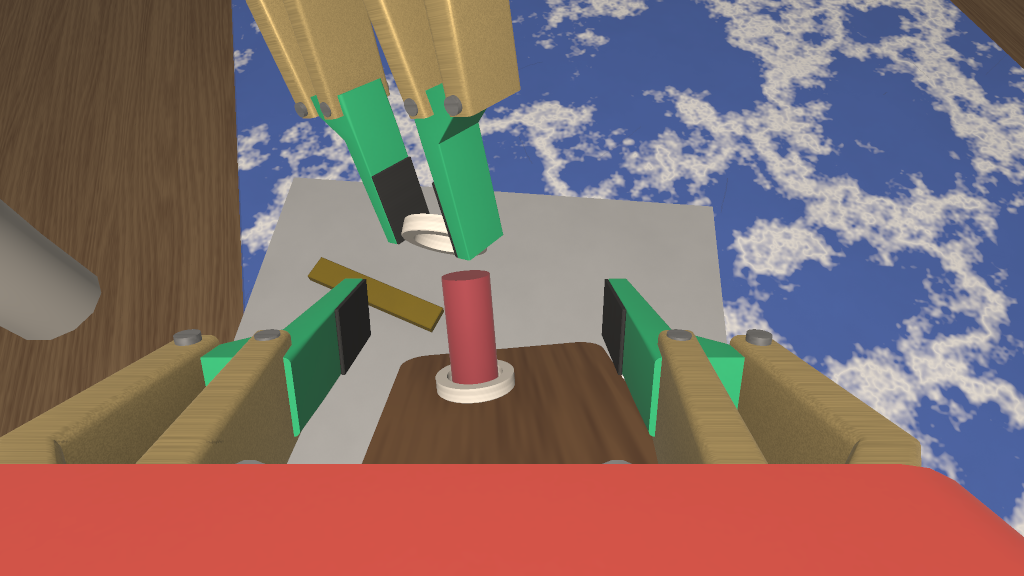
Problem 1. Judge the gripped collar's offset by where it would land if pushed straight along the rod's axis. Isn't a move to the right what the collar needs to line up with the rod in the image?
Yes
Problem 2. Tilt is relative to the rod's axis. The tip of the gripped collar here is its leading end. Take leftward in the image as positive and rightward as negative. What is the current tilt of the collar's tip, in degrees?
15.6°
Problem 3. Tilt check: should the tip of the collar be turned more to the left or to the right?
right
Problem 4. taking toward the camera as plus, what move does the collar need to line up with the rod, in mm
-5 mm
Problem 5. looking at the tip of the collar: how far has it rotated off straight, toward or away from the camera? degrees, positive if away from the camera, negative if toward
-22.6°
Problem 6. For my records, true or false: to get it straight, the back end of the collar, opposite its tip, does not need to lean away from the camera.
True
